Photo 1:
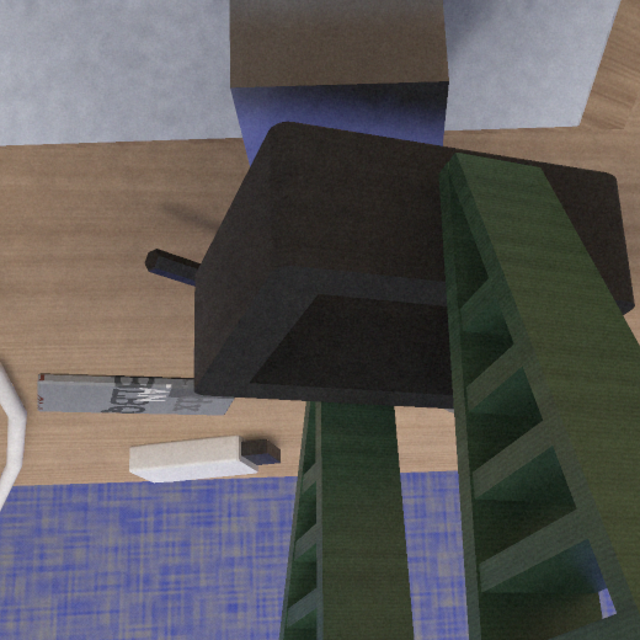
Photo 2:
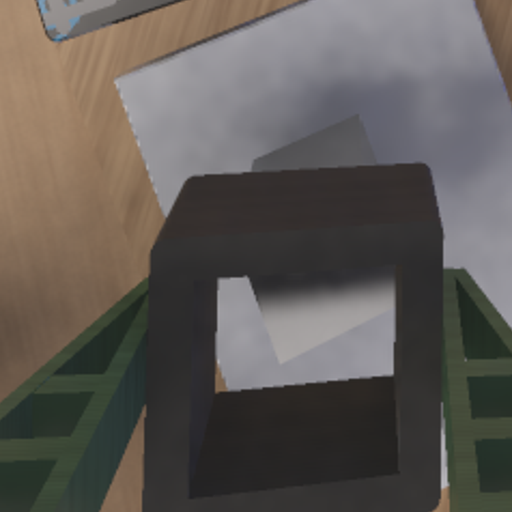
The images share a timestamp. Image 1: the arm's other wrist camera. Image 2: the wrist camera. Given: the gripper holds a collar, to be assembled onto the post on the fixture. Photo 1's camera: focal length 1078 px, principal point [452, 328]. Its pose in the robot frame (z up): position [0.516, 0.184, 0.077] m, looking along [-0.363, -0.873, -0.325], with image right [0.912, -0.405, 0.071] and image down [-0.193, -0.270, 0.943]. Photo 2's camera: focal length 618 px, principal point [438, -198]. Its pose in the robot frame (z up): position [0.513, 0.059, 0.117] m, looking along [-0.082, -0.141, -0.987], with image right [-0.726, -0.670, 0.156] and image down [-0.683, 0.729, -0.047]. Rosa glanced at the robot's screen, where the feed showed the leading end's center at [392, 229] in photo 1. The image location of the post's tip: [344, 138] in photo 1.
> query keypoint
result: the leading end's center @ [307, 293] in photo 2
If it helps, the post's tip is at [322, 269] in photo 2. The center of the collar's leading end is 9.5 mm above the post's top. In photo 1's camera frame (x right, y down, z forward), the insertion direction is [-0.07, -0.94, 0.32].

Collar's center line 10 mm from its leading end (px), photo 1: [399, 331]
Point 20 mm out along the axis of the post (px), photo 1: [353, 340]
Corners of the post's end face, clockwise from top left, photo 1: [230, 87], [449, 81], [439, 180], [255, 187]
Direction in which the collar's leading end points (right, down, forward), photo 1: [-0.07, -0.93, 0.35]
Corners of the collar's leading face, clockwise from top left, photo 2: [183, 174], [431, 160], [428, 407], [175, 434]
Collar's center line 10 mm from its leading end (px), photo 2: [299, 362]
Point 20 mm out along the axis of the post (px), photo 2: [316, 400]
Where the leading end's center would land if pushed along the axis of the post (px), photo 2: [311, 242]
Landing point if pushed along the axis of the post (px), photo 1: [387, 136]
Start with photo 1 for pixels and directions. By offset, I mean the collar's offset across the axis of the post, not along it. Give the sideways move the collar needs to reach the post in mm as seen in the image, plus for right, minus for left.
-4.0 mm
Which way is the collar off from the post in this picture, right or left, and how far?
Right, 4.0 mm
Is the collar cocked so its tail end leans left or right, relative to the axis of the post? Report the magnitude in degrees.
0°
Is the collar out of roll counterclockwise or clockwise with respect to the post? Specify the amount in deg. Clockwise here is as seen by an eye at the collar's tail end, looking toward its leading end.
21° clockwise
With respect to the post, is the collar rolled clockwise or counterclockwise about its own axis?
Clockwise
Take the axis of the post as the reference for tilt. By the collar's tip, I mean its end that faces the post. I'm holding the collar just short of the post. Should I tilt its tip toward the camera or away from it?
Toward the camera.
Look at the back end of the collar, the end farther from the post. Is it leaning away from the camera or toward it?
Toward it
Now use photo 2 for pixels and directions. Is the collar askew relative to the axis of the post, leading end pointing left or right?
Right
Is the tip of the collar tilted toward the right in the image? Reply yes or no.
yes
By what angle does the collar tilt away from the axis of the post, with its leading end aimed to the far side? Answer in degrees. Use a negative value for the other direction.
-1
